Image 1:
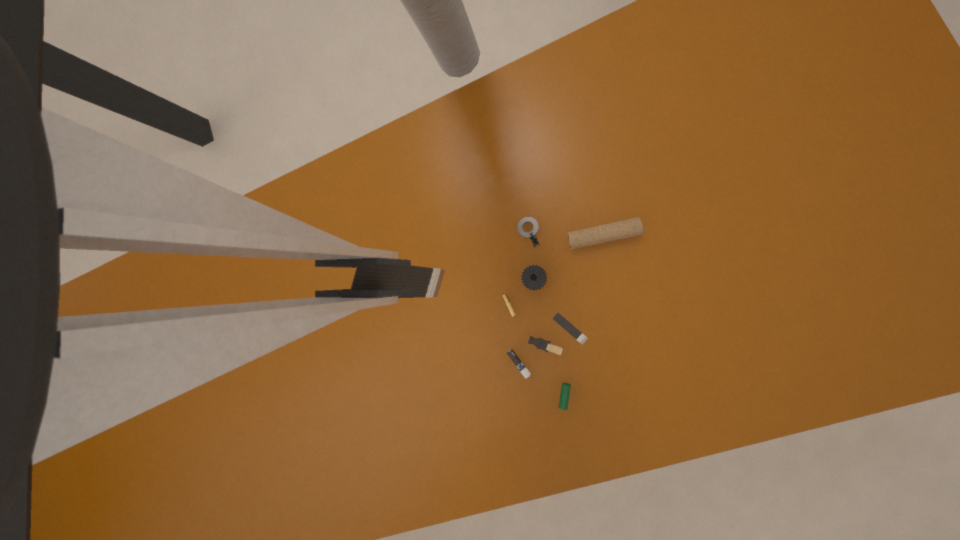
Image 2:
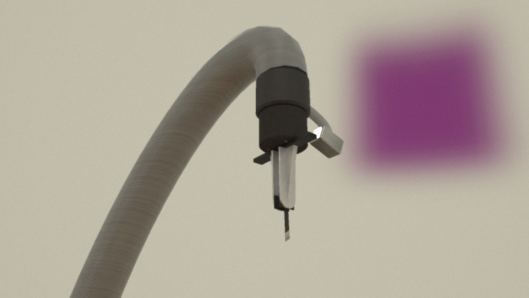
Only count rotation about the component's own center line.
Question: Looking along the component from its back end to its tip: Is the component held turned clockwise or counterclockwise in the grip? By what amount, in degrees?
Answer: clockwise, 18 degrees
